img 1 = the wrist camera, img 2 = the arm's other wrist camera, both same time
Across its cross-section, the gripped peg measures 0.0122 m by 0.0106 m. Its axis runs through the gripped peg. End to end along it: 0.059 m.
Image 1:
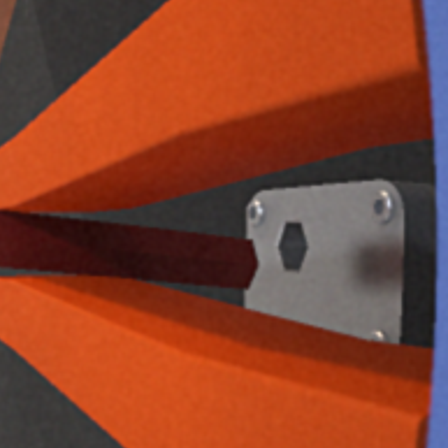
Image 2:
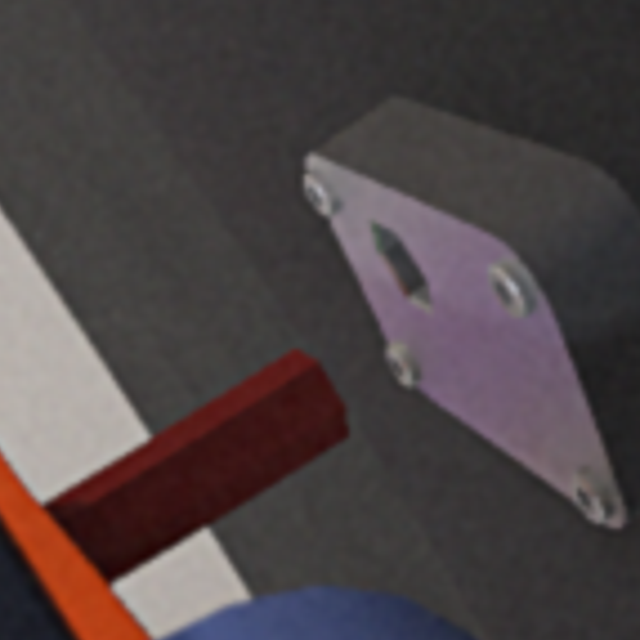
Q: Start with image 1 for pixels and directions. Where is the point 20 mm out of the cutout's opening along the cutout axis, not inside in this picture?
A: [218, 244]

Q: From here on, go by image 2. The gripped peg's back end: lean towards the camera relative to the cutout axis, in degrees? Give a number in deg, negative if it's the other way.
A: 5

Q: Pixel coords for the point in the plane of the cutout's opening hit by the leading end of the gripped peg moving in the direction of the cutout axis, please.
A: [439, 309]

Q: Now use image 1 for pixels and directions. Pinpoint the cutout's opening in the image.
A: [290, 246]

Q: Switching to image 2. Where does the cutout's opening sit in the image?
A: [401, 267]

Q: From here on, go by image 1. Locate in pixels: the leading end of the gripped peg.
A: [242, 264]

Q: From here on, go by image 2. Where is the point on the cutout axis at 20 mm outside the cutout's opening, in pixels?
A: [270, 358]

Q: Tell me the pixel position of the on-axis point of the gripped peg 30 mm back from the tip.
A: [108, 525]

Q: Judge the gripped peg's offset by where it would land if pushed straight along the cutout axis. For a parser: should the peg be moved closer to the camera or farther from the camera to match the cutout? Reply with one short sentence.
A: It should be moved farther from the camera.

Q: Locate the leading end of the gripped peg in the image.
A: [322, 392]

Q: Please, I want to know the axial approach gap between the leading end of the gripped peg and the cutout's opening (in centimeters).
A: 1.77 cm

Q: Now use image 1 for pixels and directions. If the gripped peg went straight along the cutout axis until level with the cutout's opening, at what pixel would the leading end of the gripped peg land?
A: [307, 265]

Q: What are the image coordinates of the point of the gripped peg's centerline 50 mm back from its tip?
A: [29, 242]

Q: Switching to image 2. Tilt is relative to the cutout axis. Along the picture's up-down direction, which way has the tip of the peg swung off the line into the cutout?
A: Downward
